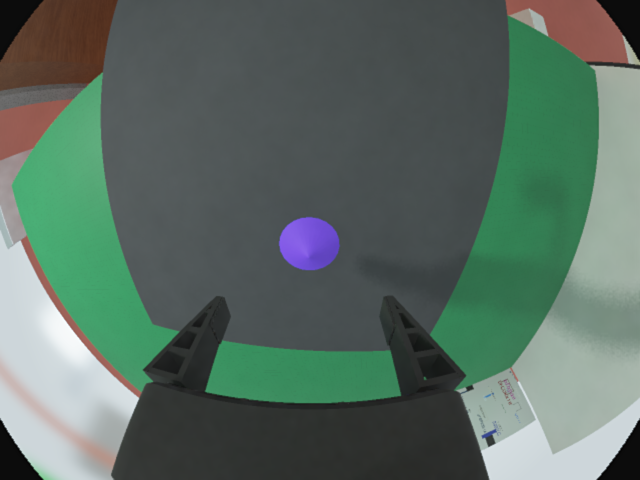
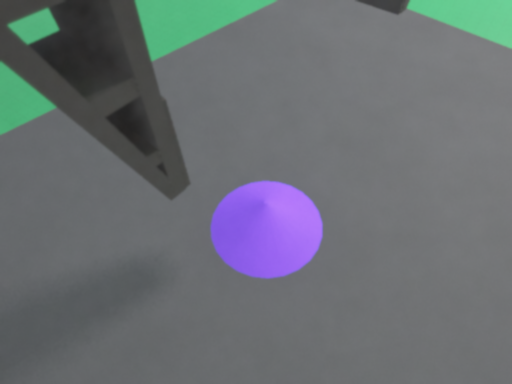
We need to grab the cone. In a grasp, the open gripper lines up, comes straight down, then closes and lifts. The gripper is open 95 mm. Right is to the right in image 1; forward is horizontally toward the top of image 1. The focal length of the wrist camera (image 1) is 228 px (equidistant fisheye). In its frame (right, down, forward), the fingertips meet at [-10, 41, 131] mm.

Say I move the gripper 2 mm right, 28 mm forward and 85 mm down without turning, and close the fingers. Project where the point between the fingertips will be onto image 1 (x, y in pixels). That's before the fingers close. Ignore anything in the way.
[308, 213]

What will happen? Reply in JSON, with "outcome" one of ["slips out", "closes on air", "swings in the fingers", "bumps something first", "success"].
{"outcome": "closes on air"}

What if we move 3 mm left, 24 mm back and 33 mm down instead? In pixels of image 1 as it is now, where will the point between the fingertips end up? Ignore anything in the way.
[302, 301]

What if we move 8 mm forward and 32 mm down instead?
[304, 267]

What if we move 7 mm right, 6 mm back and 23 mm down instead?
[314, 291]

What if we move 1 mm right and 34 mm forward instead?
[302, 261]

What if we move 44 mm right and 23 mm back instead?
[369, 331]

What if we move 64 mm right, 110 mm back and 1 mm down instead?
[375, 384]

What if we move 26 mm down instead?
[304, 282]

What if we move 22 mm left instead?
[265, 308]
